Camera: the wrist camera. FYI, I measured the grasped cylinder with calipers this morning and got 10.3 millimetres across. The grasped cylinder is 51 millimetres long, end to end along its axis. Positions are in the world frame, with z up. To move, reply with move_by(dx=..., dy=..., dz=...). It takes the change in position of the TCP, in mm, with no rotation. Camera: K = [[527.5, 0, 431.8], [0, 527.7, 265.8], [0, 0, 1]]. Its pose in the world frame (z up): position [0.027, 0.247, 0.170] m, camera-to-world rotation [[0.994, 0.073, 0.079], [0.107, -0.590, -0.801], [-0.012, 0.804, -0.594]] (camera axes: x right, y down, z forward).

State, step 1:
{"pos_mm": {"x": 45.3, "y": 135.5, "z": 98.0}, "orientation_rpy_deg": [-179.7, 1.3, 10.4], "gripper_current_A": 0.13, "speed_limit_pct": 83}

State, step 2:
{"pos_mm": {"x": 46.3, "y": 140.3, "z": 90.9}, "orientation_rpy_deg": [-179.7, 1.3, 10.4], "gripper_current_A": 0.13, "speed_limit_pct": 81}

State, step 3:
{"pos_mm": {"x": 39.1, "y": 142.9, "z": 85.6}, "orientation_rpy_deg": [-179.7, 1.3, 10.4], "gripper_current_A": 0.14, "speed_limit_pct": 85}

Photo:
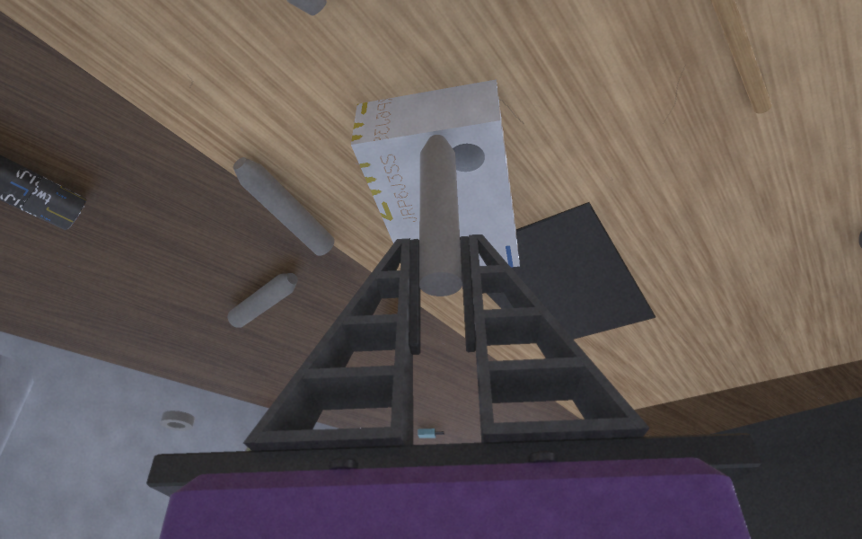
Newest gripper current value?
0.14 A
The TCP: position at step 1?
{"x": 45.3, "y": 135.5, "z": 98.0}
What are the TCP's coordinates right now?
{"x": 39.1, "y": 142.9, "z": 85.6}
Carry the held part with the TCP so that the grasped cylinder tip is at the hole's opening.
move_by(dx=9.8, dy=-6.5, dz=-1.5)
